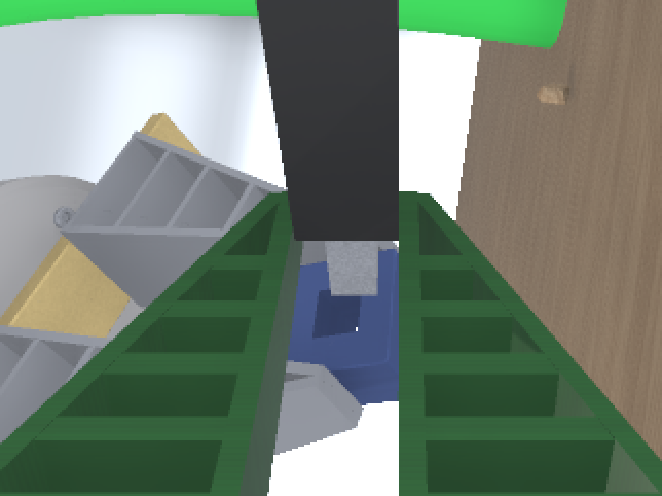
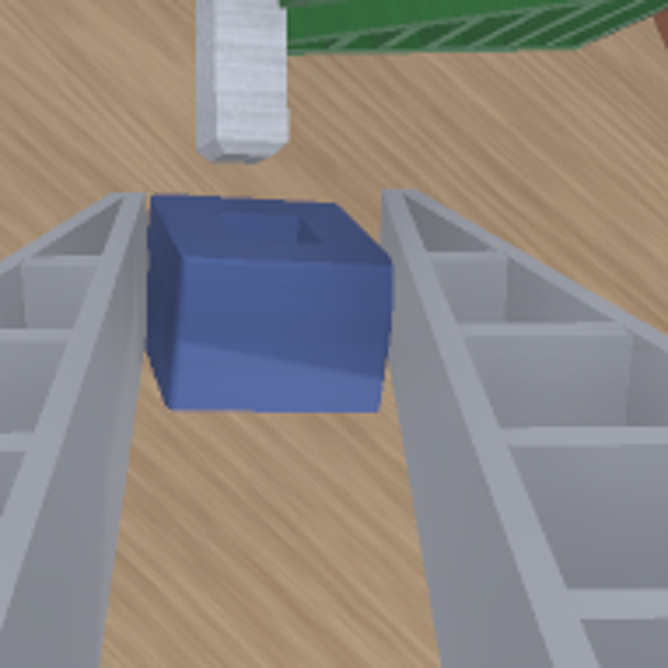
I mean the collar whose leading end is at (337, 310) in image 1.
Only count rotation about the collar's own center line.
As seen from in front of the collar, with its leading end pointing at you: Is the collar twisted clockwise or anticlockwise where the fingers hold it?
anticlockwise

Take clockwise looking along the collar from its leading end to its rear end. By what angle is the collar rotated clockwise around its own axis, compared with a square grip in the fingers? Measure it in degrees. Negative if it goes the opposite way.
-14

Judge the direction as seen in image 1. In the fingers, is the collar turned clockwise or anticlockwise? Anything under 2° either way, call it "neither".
anticlockwise

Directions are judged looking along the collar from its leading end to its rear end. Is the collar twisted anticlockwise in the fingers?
yes
